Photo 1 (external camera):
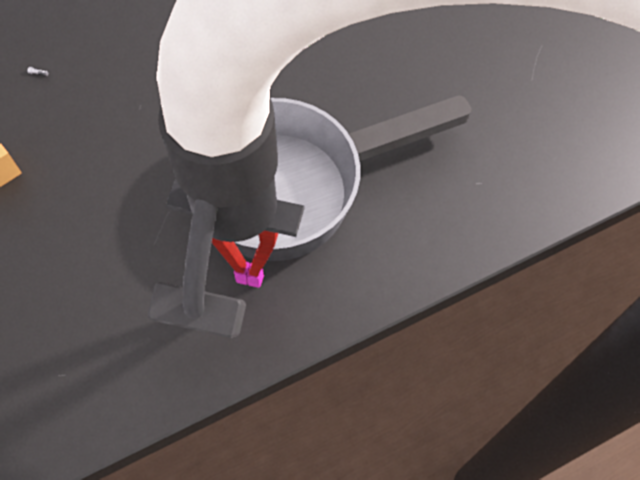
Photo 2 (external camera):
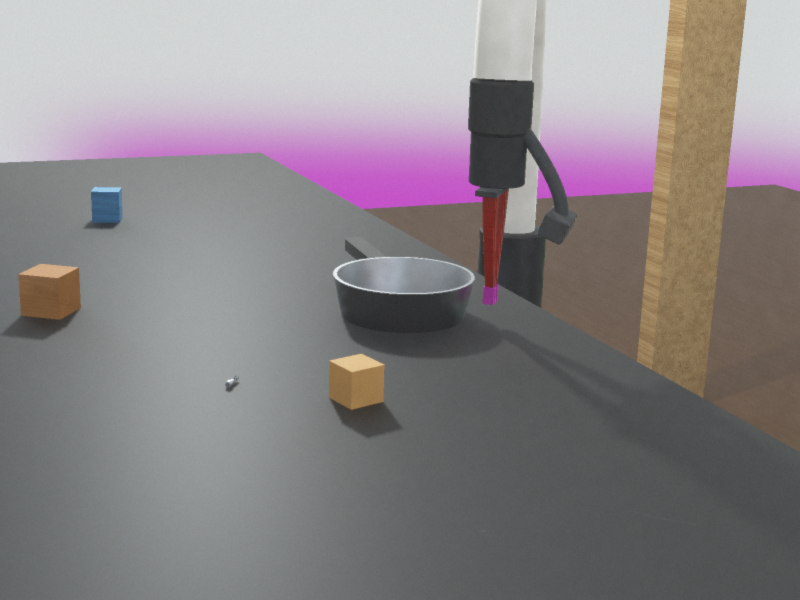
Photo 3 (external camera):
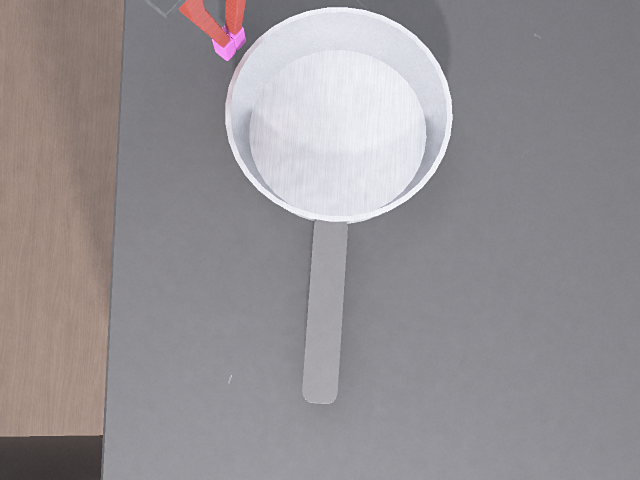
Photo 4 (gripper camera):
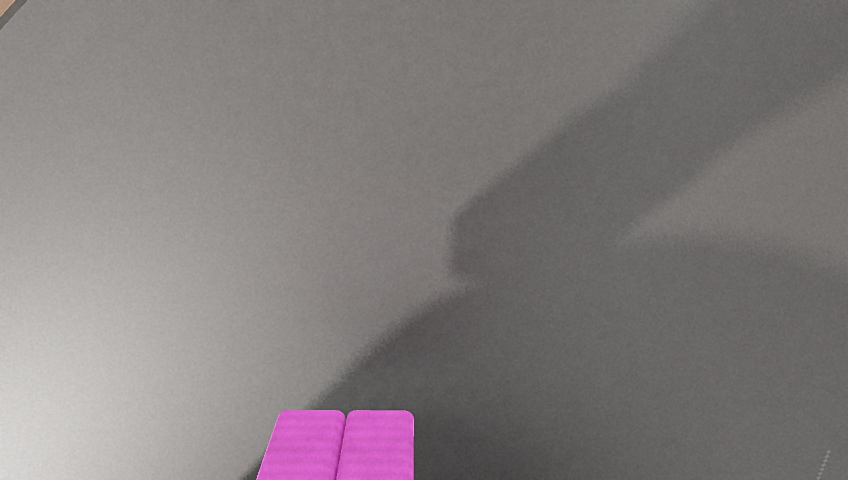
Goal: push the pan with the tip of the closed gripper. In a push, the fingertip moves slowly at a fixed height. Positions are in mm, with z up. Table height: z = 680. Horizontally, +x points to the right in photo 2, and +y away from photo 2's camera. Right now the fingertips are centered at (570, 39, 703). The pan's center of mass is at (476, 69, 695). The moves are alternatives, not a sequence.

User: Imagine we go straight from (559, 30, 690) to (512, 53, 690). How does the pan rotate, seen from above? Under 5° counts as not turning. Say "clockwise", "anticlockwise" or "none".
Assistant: none

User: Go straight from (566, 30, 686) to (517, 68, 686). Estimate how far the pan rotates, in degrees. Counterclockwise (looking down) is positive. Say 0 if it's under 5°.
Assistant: 8

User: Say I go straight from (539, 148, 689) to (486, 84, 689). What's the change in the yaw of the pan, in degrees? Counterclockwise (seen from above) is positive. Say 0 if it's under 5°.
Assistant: 0

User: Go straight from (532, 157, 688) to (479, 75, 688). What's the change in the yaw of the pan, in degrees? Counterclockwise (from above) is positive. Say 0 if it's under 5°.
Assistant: 0

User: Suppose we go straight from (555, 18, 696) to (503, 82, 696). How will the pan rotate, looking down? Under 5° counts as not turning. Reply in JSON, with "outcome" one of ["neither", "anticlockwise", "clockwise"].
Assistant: {"outcome": "anticlockwise"}

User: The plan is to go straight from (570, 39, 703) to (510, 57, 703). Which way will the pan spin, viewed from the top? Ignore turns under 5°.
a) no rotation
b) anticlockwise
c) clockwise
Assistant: a

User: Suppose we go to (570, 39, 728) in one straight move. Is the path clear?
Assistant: Yes

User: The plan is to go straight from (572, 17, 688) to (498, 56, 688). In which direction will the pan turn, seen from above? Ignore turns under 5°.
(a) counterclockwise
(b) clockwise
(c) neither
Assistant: c

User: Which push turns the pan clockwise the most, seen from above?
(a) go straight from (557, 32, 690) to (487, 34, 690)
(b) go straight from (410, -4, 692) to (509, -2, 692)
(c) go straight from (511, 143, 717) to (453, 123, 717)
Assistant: (a)
